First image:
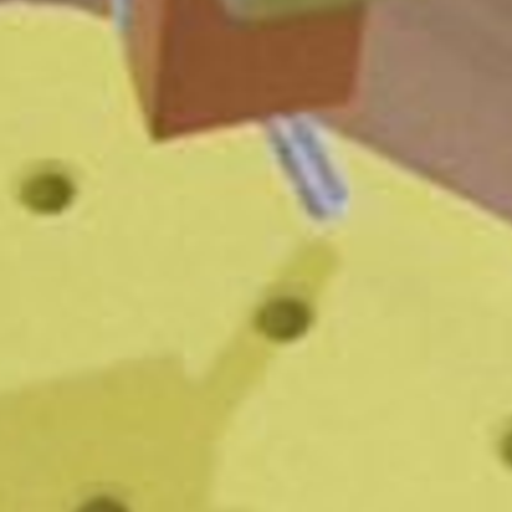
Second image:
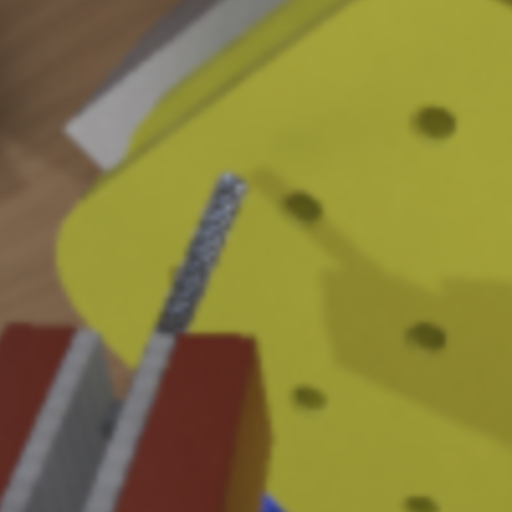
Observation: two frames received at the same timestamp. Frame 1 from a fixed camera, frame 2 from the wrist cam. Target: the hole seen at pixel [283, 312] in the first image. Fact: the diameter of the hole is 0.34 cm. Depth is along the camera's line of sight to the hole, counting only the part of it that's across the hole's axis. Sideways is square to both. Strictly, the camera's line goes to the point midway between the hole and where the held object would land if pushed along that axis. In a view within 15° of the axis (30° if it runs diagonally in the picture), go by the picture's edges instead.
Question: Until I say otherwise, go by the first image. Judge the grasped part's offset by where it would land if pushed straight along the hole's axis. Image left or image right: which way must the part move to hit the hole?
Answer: Image left

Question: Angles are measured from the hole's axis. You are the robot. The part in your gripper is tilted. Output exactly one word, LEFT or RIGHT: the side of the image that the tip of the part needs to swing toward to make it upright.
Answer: LEFT

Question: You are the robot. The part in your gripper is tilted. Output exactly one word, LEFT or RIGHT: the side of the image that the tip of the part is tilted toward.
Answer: RIGHT

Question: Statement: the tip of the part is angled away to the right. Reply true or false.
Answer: true

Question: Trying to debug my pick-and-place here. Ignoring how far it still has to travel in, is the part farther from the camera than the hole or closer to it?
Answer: Farther

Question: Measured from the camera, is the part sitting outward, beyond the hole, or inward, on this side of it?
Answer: Outward

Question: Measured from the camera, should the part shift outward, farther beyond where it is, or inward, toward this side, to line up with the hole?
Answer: Inward
